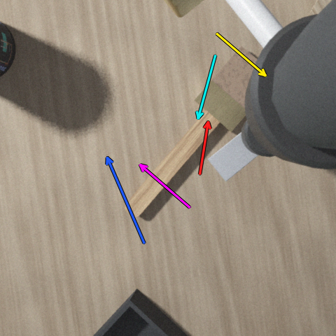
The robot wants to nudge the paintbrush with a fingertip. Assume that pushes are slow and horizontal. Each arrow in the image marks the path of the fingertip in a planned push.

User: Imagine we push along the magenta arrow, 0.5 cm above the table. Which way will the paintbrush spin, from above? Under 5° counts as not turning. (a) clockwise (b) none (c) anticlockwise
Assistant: a
